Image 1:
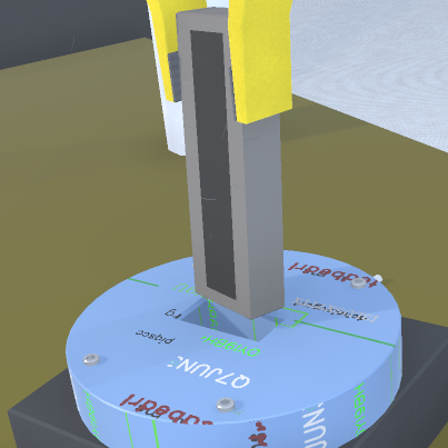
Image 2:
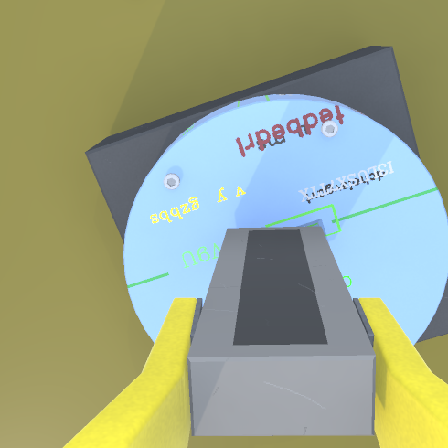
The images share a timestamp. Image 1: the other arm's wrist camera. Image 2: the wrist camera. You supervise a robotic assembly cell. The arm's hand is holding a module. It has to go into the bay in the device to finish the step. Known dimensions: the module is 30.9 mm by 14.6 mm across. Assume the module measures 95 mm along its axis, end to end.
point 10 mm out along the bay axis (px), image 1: [228, 291]
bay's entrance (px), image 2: [279, 259]
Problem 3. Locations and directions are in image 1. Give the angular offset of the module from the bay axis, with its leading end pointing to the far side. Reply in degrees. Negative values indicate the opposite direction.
-5
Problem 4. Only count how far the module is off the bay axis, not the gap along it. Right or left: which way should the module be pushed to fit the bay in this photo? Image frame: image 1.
It should be pushed to the left.
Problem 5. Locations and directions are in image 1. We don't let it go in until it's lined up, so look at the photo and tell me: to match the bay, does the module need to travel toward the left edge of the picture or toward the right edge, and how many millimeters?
Toward the left edge, 3 mm
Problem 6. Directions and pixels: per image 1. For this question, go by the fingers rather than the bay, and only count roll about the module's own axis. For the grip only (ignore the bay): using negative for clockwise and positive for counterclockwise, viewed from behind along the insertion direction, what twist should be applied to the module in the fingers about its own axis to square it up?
-2°
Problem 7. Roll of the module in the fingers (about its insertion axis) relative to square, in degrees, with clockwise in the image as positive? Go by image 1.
-2°
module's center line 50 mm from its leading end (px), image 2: [277, 301]
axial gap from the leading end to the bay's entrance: 3 mm
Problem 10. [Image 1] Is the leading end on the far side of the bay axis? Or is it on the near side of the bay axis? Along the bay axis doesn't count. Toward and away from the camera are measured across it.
far side
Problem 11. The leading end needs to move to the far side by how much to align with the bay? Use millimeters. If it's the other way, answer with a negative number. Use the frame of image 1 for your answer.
-5
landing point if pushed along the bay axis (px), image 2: [273, 244]
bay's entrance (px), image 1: [231, 316]
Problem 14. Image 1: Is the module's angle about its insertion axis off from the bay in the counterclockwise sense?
No.
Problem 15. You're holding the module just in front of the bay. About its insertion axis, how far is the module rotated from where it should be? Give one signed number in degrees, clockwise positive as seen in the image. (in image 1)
+17°
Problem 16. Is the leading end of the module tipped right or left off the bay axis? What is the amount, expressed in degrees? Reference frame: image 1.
left, 3°
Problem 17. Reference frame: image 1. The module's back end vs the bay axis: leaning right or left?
right
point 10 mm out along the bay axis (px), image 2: [281, 270]
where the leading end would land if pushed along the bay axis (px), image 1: [239, 309]
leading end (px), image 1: [238, 300]
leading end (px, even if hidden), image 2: [274, 248]
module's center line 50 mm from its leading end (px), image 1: [231, 158]
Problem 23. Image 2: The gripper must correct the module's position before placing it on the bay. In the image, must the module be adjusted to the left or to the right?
To the right
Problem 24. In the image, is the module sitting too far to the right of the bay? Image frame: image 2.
No
